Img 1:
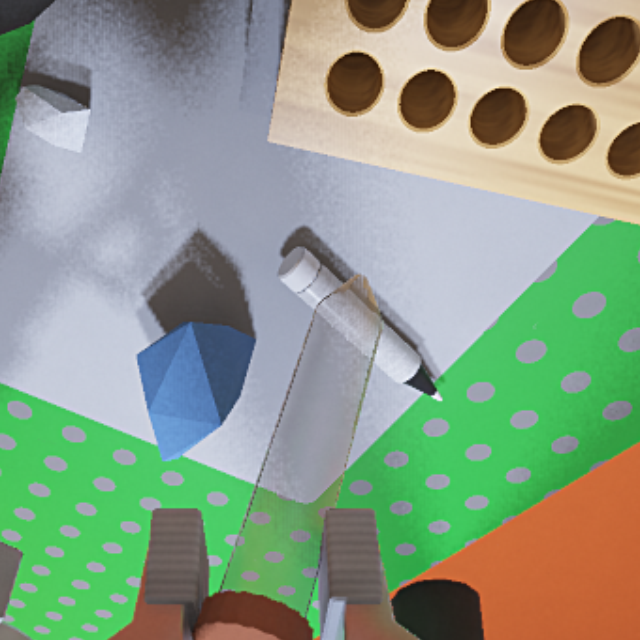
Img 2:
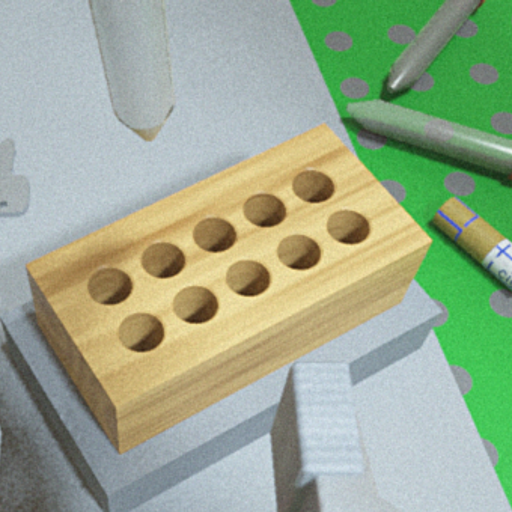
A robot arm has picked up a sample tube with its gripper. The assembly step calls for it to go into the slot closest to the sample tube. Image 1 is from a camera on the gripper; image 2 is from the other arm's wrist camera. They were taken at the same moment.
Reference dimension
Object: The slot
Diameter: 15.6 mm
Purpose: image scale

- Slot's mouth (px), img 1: [354, 84]
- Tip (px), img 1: [360, 281]
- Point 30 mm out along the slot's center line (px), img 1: [353, 136]
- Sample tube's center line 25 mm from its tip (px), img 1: [335, 363]
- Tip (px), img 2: [149, 135]
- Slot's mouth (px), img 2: [141, 330]
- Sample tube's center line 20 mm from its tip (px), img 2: [140, 80]
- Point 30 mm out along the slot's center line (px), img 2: [140, 279]
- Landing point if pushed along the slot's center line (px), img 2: [148, 330]
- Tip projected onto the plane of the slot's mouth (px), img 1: [360, 89]
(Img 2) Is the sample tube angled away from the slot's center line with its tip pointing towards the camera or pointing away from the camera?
Away
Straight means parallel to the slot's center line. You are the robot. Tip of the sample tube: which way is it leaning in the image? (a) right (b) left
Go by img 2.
a
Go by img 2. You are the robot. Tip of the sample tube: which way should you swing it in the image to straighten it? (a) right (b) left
b
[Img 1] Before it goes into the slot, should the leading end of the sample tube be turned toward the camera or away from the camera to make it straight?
away
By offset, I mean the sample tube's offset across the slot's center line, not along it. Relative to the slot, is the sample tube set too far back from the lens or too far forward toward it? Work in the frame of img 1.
Too far back from the lens, 1.4 mm.
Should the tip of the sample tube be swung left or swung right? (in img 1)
It should be swung left.
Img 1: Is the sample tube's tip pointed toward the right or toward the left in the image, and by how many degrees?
Toward the right, 10.9°
